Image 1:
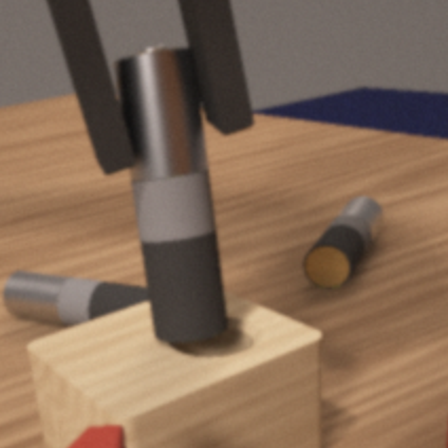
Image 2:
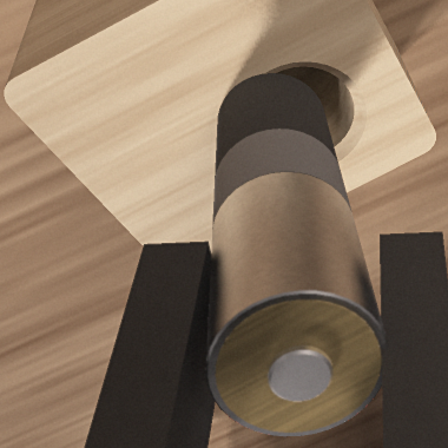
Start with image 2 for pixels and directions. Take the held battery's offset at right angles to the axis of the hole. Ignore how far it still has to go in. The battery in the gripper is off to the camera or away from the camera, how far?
To the camera, 1.4 mm.
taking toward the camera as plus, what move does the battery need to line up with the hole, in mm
-1.4 mm
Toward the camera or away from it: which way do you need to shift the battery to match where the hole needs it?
Away
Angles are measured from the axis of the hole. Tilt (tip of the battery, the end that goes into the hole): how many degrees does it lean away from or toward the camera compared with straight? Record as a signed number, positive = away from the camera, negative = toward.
10°
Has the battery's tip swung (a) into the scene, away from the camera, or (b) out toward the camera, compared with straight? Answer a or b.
a
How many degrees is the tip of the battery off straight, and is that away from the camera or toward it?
10°, away from the camera
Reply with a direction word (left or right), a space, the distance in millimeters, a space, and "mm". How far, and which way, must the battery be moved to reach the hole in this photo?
right 5.2 mm
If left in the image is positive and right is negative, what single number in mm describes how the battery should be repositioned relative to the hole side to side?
-5.2 mm
